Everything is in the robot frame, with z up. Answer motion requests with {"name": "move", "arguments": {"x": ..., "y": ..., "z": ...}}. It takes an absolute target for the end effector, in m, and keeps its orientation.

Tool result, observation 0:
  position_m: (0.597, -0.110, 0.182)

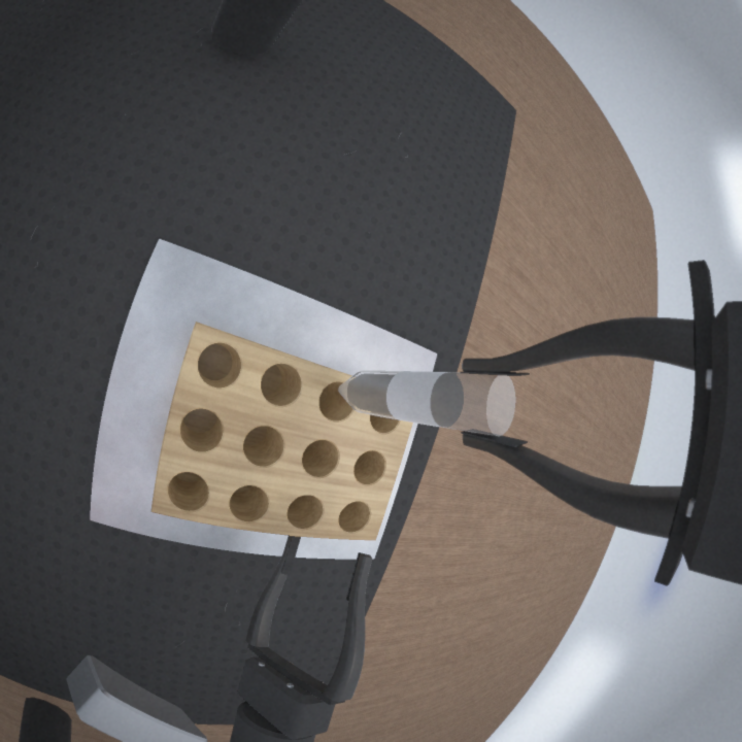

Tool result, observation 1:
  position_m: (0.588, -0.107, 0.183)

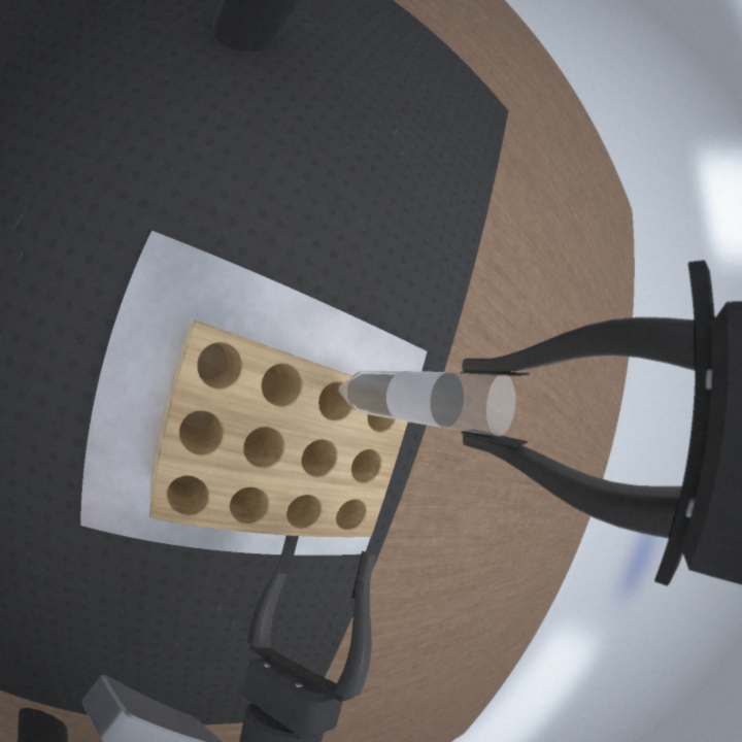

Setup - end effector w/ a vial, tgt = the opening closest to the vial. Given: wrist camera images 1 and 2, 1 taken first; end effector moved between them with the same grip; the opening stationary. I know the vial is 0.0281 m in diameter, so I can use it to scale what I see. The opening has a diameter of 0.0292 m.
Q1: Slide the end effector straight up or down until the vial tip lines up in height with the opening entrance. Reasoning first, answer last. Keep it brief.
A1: Now at (0.588, -0.107, 0.183)
Move by (0.000, 0.000, -0.007)
x: 0.588 + 0.000 = 0.588
y: -0.107 + 0.000 = -0.107
z: 0.183 - 0.007 = 0.176
Answer: {"name": "move", "arguments": {"x": 0.588, "y": -0.107, "z": 0.176}}

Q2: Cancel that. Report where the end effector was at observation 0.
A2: (0.597, -0.110, 0.182)
